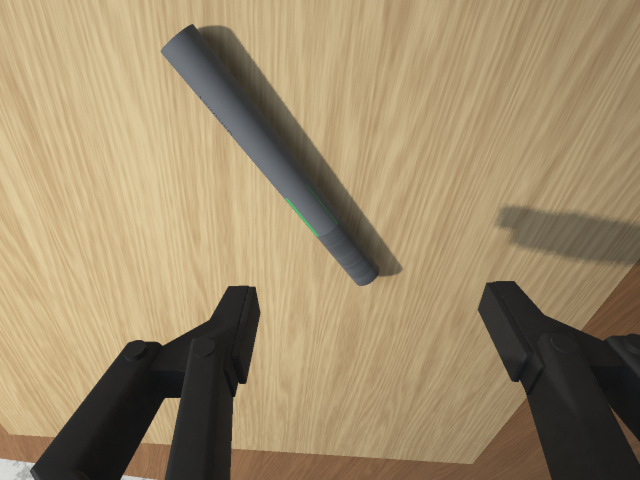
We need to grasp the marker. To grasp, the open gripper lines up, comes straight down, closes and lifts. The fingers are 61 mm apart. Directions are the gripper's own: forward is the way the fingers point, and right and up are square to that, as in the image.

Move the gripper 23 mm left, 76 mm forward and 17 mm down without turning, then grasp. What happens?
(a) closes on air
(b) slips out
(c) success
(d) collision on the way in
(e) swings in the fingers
b
